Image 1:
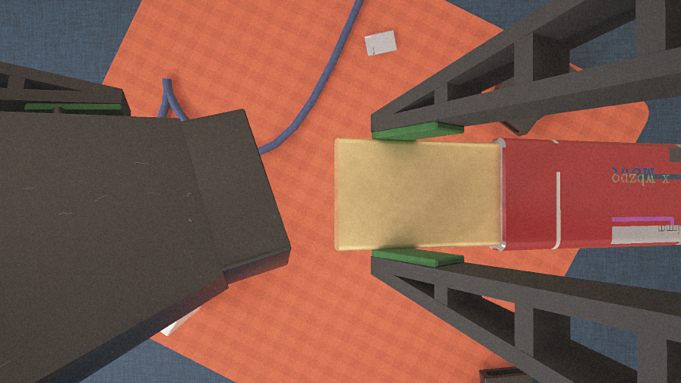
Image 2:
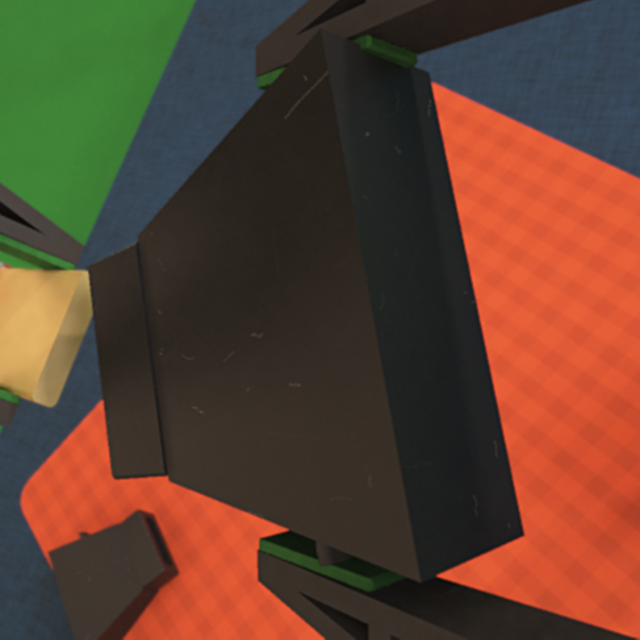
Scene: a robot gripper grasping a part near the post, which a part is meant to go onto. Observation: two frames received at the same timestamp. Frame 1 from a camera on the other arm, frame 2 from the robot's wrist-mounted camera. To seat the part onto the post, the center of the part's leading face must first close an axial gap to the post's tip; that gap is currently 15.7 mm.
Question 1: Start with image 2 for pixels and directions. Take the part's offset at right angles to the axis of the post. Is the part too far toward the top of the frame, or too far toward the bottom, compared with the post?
Too far toward the bottom
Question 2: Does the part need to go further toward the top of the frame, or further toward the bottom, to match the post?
Further toward the top
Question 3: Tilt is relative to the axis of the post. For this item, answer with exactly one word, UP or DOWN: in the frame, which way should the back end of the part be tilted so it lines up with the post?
DOWN
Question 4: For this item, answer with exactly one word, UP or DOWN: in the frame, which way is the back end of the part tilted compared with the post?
UP
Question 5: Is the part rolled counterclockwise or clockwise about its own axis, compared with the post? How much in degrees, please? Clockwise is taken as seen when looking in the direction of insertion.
Counterclockwise, 23 degrees
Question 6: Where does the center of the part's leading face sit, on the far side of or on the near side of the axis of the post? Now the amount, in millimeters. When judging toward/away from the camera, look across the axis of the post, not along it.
Far side, 5.1 mm
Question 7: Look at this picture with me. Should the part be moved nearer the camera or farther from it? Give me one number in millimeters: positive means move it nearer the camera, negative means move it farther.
+5.1 mm
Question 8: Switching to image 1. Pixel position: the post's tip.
(336, 194)
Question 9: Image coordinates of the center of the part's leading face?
(266, 187)
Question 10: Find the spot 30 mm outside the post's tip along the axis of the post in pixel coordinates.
(199, 194)
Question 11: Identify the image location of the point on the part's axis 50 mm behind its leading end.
(22, 252)
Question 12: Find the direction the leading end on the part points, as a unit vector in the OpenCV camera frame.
[0.92, -0.26, 0.29]
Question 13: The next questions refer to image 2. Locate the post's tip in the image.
(69, 338)
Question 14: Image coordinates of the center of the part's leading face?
(136, 367)
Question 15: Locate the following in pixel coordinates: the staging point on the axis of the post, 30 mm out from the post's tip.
(164, 356)
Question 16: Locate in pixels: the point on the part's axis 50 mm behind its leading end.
(377, 302)
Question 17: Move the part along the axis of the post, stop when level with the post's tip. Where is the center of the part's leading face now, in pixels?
(90, 357)
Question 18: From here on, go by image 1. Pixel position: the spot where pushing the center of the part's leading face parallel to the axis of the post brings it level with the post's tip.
(331, 187)
